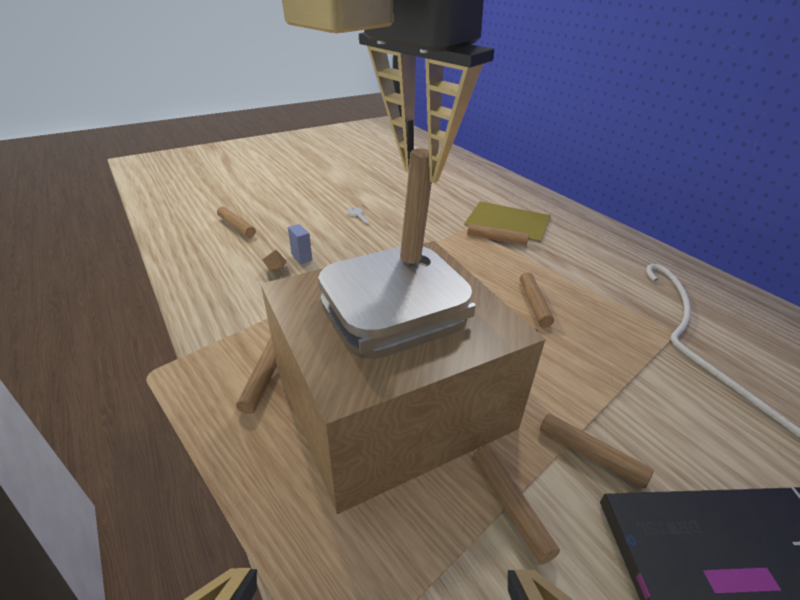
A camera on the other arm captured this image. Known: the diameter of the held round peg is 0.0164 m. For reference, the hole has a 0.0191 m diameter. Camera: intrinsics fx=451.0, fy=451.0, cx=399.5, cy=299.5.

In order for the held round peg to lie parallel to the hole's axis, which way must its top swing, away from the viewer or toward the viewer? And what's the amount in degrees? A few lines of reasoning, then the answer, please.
If it were straight, the held round peg would be seen about 58° from end-on
It's seen about 56° from end-on
Its top leans 58 - 56 = 2° toward the viewer, so its leading end points away from the viewer
=> away, 2°
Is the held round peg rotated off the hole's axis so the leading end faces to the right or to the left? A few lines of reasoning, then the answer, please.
Leading end at (410, 258)
50 mm back along its center line: (417, 198)
If it were straight, that would be at (413, 196)
The difference has a component of 4.6 px to the right
At about 1.45 px/mm, that's 4.6 / 1.45 = 3.2 mm
Its top leans asin(3.2 / 50) = 4° that way, so its leading end points to the left
=> left
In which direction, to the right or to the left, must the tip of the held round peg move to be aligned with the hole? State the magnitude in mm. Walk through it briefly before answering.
Leading end at (410, 258), hole at (418, 261)
Gap along the axis ≈ 1.6 mm
Pushed straight in, it lands at (410, 259)
Its miss has a component of 8.1 px to the left
Scale that way ≈ 1.32 px/mm
Offset = 8.1 / 1.32 = 6.1 mm
=> right, 6.1 mm
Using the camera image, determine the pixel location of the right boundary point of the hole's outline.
(431, 261)
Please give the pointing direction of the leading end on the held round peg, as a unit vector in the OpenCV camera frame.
[-0.08, 0.76, 0.64]
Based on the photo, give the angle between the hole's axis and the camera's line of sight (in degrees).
58°
